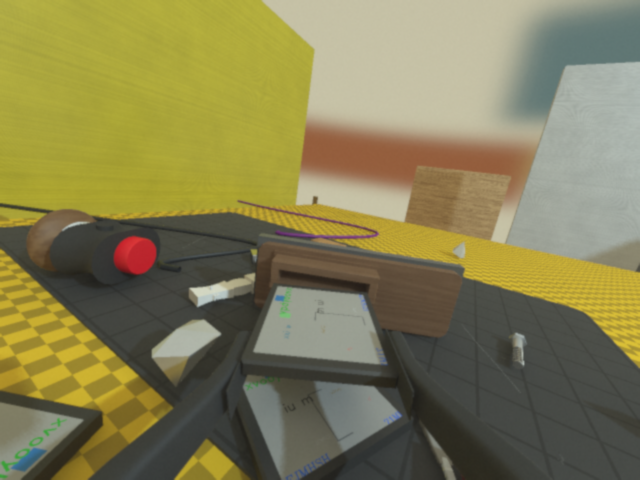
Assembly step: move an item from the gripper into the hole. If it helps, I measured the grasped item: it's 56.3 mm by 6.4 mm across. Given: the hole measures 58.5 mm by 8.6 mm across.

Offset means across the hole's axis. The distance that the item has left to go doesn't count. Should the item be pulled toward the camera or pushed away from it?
pulled

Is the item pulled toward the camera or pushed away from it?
pushed

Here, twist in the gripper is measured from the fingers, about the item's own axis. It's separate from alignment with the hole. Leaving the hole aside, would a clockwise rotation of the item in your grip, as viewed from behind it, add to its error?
Yes

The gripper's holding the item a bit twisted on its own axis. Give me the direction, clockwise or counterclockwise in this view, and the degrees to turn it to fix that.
Counterclockwise, 6°

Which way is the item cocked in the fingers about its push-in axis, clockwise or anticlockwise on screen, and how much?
clockwise, 6°

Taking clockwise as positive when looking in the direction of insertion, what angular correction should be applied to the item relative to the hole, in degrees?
2°

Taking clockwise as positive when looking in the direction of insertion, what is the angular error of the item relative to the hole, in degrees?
-2°

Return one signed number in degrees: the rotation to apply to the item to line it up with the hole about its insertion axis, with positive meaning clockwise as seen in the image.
2

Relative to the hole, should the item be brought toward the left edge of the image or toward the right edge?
It should be brought toward the right edge.

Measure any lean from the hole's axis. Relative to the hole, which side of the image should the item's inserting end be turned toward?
Right

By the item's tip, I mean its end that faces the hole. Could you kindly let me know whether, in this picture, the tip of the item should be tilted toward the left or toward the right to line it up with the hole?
The tip should be tilted toward the right.

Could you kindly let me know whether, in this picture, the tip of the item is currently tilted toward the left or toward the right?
The tip is tilted toward the left.
